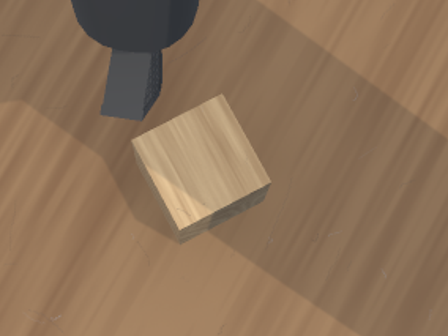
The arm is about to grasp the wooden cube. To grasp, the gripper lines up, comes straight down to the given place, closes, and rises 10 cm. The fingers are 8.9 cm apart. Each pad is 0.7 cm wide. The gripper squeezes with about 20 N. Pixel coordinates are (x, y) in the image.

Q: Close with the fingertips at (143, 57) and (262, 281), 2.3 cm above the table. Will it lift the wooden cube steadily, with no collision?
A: Yes
